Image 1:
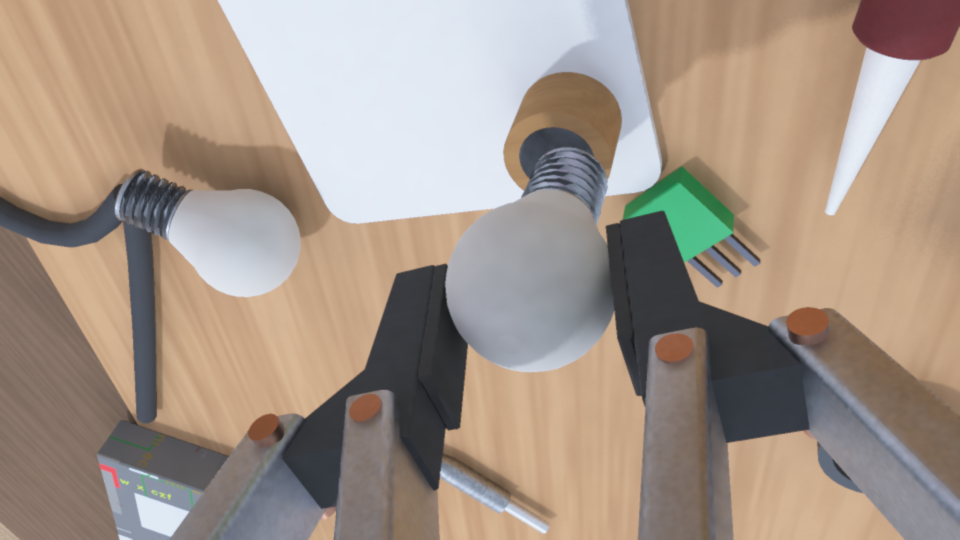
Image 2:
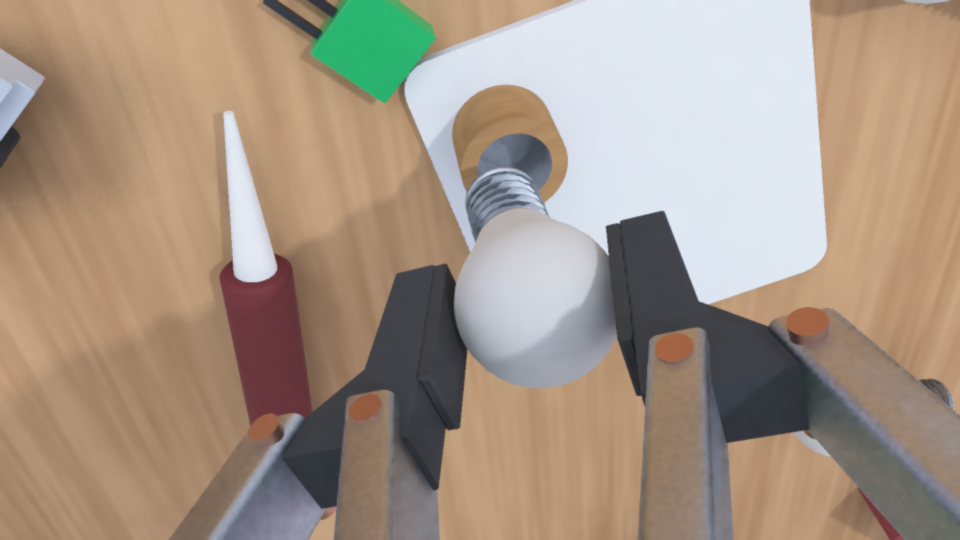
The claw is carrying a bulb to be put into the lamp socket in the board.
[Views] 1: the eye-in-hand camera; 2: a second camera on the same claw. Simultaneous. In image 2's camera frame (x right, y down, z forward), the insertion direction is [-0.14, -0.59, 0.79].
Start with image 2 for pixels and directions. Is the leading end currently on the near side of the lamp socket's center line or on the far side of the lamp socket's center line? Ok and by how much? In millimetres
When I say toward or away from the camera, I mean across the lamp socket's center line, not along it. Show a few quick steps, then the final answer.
Image 2: leading end at (500, 197), lamp socket at (514, 167)
Image 1: leading end at (570, 178), lamp socket at (556, 160)
Let g be the gap along the axis, d the offset away from image 2's camera, and s the offset to the right in image 2
s ≈ -4.2 mm
In image 2 it looks 4.3 mm out along the axis: 0.52 g + 0.85 d + 0.02 s = 4.3
In image 1 it looks 2.3 mm out along the axis: 0.59 g - 0.71 d + 0.38 s = 2.3
Solving: g = 7.4 mm, d = 0.6 mm
=> far side, 0.6 mm
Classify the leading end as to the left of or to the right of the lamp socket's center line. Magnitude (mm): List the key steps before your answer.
Leading end at (500, 197), lamp socket at (514, 167)
Gap along the axis ≈ 7.5 mm
Pushed straight in, it lands at (494, 177)
Its miss has a component of 22.2 px left
Scale that way ≈ 5.24 px/mm
Offset = 22.2 / 5.24 = 4.2 mm
=> left, 4.2 mm
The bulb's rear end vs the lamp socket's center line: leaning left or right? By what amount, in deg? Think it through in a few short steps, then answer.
Leading end at (500, 197)
30 mm back along its center line: (537, 302)
If it were straight, that would be at (531, 298)
The difference has a component of 4.6 px right
At about 6.43 px/mm, that's 4.6 / 6.43 = 0.7 mm
Its rear end leans asin(0.7 / 30) = 1° that way, so its leading end points left
=> right, 1°
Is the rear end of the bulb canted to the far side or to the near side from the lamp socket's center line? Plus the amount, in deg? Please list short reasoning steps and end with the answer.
Leading end at (500, 197)
30 mm back along its center line: (537, 302)
If it were straight, that would be at (531, 298)
The difference has a component of 6.2 px to the far side
At about 4.89 px/mm, that's 6.2 / 4.89 = 1.3 mm
Its rear end leans asin(1.3 / 30) = 2° that way, so its leading end points to the near side
=> far side, 2°
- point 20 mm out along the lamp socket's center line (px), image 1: (535, 225)
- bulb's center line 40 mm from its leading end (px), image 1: (515, 329)
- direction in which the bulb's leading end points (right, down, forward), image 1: [0.28, -0.63, 0.73]
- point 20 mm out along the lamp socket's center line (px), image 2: (535, 225)
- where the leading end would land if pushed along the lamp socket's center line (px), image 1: (577, 155)
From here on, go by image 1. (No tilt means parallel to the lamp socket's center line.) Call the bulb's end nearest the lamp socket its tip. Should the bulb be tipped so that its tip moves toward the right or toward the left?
Its tip should move toward the left.
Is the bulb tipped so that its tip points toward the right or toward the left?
Its tip points toward the right.
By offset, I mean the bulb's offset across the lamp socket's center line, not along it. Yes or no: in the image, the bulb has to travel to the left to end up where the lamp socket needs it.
Yes
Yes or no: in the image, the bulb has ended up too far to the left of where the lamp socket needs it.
No
